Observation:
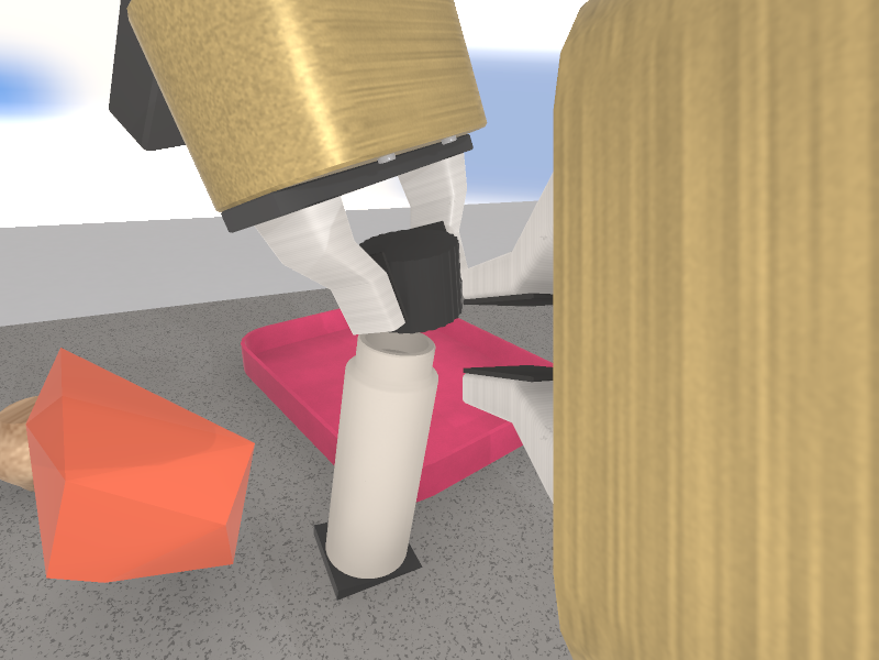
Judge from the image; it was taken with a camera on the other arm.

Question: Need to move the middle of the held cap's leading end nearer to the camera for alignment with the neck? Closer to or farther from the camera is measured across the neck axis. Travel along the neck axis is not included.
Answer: Yes
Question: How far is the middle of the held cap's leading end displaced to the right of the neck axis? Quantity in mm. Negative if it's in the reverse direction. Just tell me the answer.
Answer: 4.5
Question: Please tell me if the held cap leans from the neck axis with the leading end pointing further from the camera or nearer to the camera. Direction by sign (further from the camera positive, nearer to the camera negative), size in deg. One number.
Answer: 7.1
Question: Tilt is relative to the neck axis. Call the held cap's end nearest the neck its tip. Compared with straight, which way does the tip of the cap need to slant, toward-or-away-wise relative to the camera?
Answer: Toward the camera
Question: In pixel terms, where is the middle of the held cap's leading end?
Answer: (414, 311)
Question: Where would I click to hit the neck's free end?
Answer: (397, 340)
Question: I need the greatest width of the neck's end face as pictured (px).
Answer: 75 px
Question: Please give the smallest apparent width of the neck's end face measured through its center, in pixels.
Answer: 28 px
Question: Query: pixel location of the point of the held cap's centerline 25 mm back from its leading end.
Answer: (407, 243)
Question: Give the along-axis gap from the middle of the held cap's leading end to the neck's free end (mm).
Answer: 10.2 mm
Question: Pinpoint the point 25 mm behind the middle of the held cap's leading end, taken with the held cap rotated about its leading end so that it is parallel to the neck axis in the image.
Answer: (425, 242)
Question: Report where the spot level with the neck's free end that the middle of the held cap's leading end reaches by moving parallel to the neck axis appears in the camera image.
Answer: (410, 337)
